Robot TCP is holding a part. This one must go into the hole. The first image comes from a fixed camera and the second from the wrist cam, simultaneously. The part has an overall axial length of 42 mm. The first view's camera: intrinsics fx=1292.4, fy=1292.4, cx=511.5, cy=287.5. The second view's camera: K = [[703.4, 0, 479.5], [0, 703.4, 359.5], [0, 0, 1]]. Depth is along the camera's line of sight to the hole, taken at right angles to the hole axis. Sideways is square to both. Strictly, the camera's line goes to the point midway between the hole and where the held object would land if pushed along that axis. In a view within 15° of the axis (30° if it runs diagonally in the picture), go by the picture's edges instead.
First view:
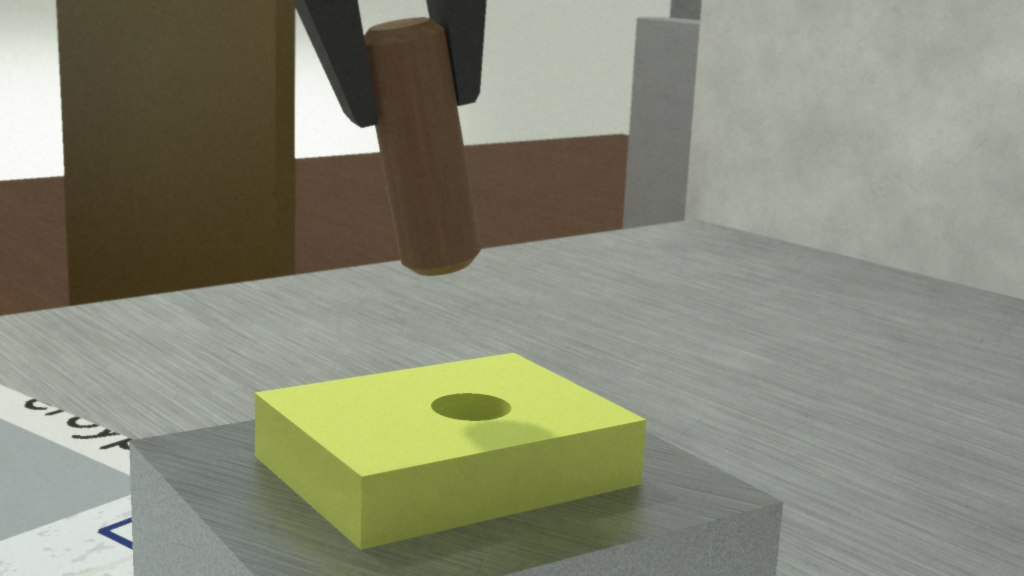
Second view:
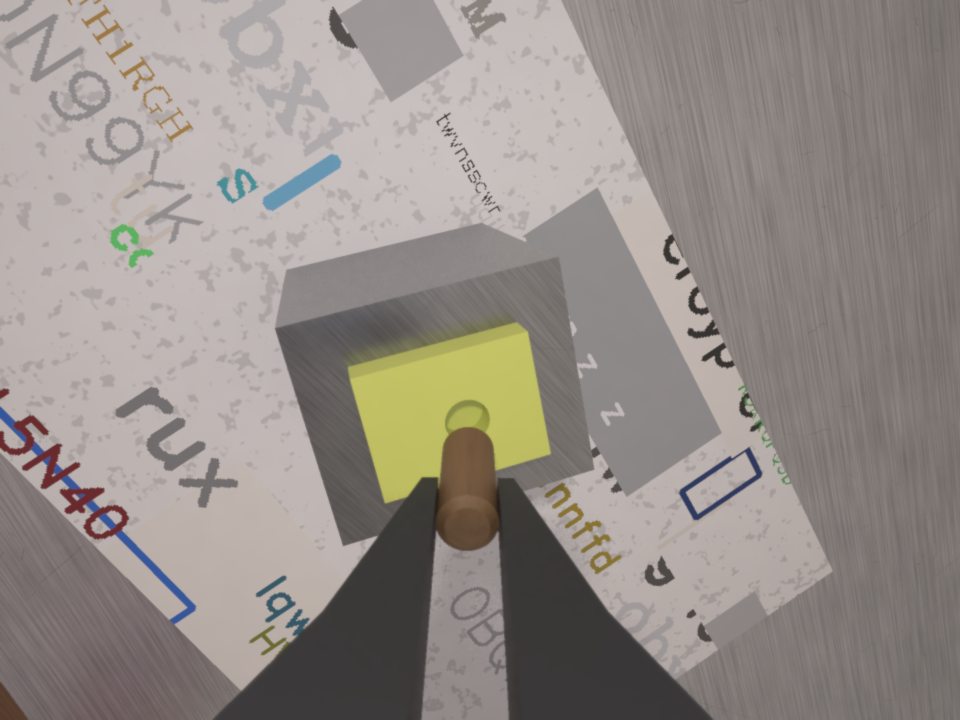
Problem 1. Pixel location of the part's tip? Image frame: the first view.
(443, 265)
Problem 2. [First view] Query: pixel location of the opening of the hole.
(471, 406)
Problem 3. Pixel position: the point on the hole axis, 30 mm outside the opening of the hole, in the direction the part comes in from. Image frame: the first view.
(477, 240)
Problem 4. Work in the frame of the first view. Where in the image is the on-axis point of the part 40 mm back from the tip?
(401, 33)
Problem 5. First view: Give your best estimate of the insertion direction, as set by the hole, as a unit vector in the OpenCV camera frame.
[-0.04, 0.97, 0.25]
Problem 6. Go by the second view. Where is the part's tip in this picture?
(468, 447)
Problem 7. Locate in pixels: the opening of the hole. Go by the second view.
(467, 421)
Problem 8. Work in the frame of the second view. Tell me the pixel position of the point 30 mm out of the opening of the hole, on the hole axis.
(490, 461)
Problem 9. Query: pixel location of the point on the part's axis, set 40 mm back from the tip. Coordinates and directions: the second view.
(467, 524)
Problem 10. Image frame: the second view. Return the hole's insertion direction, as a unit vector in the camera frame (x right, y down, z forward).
[-0.23, -0.28, 0.93]
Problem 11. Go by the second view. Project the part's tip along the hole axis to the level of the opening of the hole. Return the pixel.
(451, 414)
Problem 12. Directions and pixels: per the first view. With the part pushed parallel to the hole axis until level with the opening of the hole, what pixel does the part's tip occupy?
(438, 404)
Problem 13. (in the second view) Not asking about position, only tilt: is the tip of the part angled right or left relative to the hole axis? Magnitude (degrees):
Right, 11°
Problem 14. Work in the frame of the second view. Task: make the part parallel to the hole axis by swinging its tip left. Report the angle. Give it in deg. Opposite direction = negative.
11
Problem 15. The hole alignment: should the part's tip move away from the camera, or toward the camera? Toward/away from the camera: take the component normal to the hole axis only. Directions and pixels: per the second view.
Away
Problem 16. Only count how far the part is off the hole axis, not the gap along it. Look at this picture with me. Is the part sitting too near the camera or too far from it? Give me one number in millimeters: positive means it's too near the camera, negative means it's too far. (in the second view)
+5 mm
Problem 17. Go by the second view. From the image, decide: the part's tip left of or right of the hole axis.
Left
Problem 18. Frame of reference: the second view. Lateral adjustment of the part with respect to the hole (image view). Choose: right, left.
Right
